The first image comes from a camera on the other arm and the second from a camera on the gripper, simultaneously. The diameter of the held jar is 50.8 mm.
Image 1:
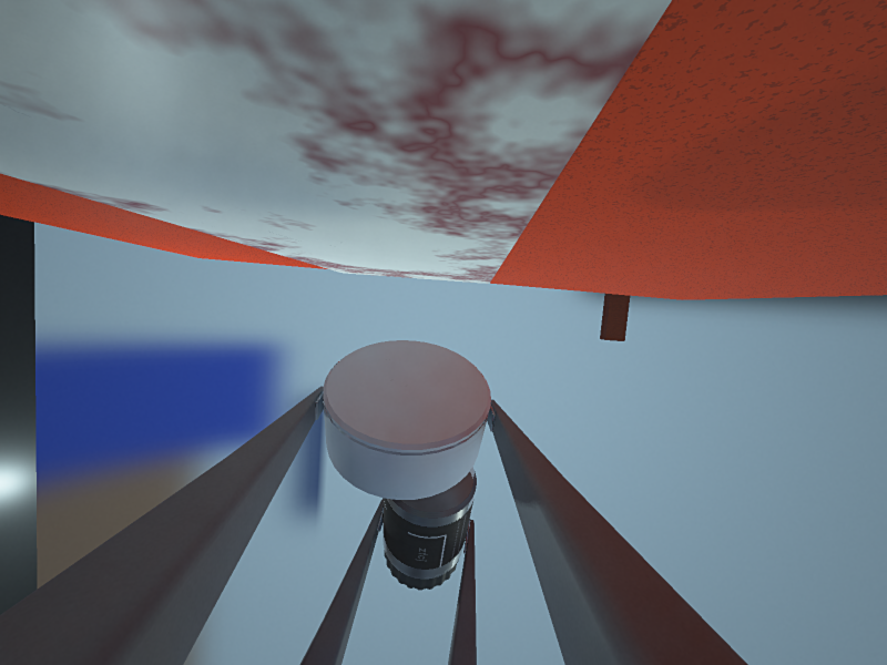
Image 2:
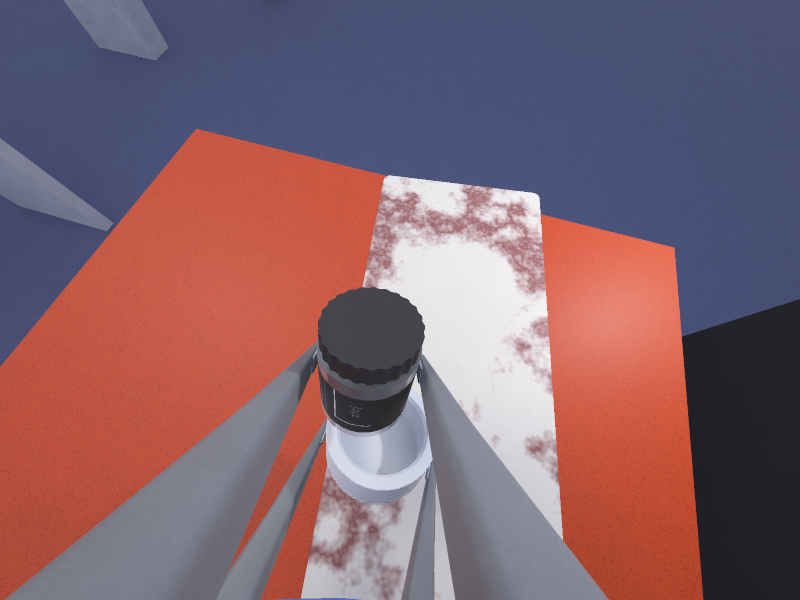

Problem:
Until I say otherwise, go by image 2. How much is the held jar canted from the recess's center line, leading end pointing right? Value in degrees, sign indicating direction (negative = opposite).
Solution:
1

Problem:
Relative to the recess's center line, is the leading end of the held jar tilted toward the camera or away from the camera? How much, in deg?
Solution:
away, 3 deg

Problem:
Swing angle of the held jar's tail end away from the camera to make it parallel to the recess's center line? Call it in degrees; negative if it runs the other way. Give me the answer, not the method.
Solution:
3

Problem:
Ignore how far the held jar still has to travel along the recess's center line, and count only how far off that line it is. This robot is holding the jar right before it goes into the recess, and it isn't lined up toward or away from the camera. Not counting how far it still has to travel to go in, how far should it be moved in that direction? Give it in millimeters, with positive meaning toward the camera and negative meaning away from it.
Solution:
+1.7 mm

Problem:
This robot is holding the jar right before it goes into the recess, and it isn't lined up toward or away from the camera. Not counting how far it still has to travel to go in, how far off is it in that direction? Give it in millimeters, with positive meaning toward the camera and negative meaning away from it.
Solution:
-1.7 mm

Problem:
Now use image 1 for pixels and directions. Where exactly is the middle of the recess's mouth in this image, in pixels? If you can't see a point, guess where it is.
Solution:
(405, 430)

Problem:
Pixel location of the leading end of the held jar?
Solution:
(431, 472)

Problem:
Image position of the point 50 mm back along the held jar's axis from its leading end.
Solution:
(424, 529)

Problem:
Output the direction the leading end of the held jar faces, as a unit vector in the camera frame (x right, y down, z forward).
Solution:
[0.10, -0.89, -0.44]

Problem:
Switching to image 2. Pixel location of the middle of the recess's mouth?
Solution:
(383, 426)

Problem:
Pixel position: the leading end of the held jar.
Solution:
(364, 395)

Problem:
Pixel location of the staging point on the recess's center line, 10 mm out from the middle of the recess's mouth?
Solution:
(385, 420)

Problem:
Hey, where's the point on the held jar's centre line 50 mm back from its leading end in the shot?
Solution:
(370, 347)

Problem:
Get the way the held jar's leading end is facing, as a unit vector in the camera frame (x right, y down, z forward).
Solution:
[-0.14, 0.70, 0.70]

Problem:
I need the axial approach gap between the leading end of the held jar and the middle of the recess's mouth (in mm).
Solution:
30.9 mm

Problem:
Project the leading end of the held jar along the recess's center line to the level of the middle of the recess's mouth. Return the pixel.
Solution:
(360, 419)

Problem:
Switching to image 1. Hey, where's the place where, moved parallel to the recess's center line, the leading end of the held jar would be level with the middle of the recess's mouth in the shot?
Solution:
(437, 432)
